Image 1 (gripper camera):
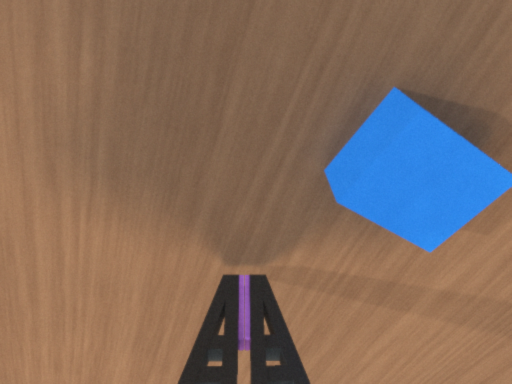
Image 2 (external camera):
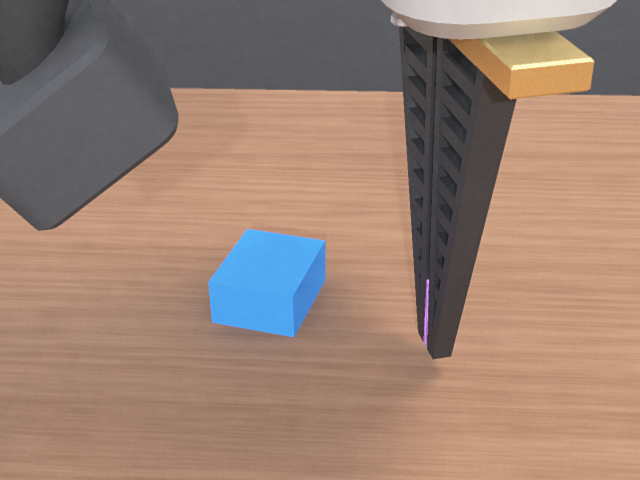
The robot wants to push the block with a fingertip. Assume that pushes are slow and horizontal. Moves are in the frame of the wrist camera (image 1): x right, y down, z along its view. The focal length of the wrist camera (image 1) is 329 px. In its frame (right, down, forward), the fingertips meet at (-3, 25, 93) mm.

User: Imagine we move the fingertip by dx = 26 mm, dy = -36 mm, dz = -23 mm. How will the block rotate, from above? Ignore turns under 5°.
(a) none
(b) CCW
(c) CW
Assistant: c

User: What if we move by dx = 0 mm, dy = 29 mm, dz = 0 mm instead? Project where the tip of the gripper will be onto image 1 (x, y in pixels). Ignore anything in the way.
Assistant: (242, 382)

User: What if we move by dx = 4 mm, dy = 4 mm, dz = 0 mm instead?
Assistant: (257, 294)
